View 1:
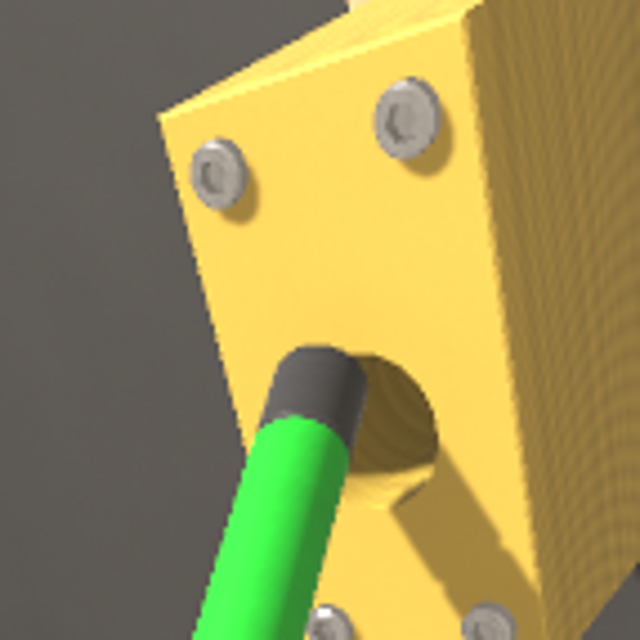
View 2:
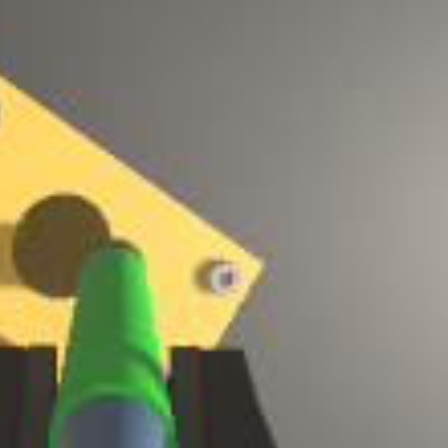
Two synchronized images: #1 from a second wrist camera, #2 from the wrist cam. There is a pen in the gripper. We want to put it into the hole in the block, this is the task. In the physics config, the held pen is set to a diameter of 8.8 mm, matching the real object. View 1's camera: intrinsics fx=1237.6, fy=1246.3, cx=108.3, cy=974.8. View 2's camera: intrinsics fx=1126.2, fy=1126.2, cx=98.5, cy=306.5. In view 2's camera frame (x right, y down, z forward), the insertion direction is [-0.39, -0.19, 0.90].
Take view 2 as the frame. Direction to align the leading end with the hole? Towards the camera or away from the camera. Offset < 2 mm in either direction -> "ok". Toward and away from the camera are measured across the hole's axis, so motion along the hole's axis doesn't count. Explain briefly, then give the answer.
View 2: leading end at (113, 267), hole at (62, 246)
View 1: leading end at (322, 378), hole at (366, 434)
Let g be the gap along the axis, d the offset away from view 2's camera, and s the offset downward in view 2
s ≈ 0.1 mm
In view 2 it looks 7.7 mm out along the axis: 0.39 g + 0.92 d = 7.7
In view 1 it looks 0.1 mm out along the axis: 0.59 g - 0.27 d - 0.76 s = 0.1
Solving: g = 3.5 mm, d = 6.9 mm
=> Towards
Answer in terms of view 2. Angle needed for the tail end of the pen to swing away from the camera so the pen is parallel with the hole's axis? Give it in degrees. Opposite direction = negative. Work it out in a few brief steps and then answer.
Leading end at (113, 267)
50 mm back along its center line: (113, 346)
If it were straight, that would be at (316, 348)
The difference has a component of 165.9 px towards the camera
At about 8.72 px/mm, that's 165.9 / 8.72 = 19.0 mm
Its tail end leans asin(19.0 / 50) = 22° that way, so its leading end points away from the camera
=> 22
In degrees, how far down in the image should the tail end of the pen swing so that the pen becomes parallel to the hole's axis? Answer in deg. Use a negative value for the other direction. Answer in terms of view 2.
-8
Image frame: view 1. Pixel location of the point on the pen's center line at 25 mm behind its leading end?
(263, 587)
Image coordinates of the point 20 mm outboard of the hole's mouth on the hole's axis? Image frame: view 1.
(257, 532)
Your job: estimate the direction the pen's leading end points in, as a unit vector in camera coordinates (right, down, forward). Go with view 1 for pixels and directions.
[0.27, -0.89, 0.38]
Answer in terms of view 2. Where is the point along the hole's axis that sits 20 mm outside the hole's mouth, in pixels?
(121, 269)
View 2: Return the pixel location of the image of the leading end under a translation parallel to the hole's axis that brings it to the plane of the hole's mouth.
(103, 264)
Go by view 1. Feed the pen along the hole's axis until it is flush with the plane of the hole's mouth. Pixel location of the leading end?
(340, 363)
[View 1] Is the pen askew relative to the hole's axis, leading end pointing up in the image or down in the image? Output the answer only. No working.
Up
